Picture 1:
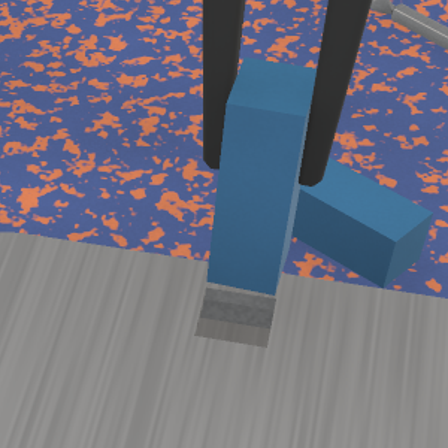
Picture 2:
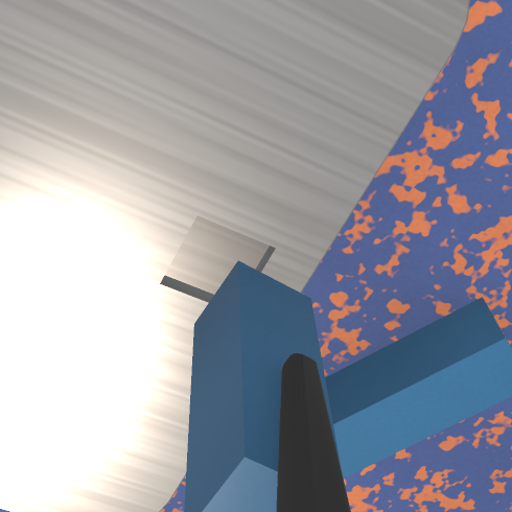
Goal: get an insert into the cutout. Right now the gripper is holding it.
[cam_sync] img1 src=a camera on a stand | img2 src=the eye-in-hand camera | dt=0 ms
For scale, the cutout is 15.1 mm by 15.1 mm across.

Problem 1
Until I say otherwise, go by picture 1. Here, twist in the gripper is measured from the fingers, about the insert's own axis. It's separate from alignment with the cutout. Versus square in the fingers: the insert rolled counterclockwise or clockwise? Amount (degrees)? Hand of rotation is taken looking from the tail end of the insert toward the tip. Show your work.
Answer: Across its tip, its midline runs from (214, 258) to (282, 272)
Square in the fingers, that would run from (214, 258) to (282, 272)
So it's rolled about 0°
=> 0 degrees
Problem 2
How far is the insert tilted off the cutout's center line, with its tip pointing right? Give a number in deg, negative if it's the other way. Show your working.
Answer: Tip at (248, 265)
30 mm back along its center line: (264, 152)
If it were straight, that would be at (267, 148)
The difference has a component of 2.1 px left
At about 5.33 px/mm, that's 2.1 / 5.33 = 0.4 mm
Its tail end leans asin(0.4 / 30) = 1° that way, so its tip points right
=> 1
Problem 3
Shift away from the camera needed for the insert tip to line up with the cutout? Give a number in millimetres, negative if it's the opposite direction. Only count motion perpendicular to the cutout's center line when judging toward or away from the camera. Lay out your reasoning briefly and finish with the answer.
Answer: Picture 1: tip at (248, 265), cutout at (235, 316)
Picture 2: tip at (252, 311), cutout at (217, 266)
Let g be the gap along the axis, d the offset away from picture 1's camera, and s the offset to the right in picture 1
s ≈ 0.8 mm
In picture 1 it looks 11.0 mm out along the axis: 0.72 g + 0.69 d = 11.0
In picture 2 it looks 5.4 mm across the axis (right is positive): 0.89 d - 0.46 s = 5.4
Solving: g = 9.1 mm, d = 6.5 mm
=> -6.5
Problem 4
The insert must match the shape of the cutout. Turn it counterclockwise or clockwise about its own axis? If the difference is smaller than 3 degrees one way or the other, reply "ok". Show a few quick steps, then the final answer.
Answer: Across its tip, its midline runs from (214, 258) to (282, 272)
Matched to the cutout, that would run from (214, 260) to (282, 270)
So it's rolled about 4° clockwise
=> counterclockwise
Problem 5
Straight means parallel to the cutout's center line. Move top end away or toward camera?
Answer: away
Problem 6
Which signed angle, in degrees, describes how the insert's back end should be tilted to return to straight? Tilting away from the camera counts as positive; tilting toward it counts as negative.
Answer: +3°
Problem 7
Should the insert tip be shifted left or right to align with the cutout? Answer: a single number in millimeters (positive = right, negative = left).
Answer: -0.8
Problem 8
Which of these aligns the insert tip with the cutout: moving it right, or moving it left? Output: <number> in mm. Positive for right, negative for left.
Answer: -0.8
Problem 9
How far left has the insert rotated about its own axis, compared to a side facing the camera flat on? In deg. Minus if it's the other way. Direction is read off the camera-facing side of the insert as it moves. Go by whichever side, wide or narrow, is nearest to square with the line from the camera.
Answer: 7
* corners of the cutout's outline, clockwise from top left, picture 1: (206, 287), (276, 298), (267, 347), (194, 335)
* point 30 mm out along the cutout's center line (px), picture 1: (253, 206)
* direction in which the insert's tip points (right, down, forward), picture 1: [0.07, 0.62, 0.78]
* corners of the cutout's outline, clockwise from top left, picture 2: (197, 215), (275, 248), (236, 313), (159, 283)
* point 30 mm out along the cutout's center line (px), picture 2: (224, 376)
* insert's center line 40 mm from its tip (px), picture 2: (262, 486)
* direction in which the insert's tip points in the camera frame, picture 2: [-0.04, -0.43, 0.90]
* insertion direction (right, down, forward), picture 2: [-0.08, -0.46, 0.88]
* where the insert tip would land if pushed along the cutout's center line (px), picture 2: (248, 281)
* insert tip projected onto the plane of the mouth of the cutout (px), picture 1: (242, 296)
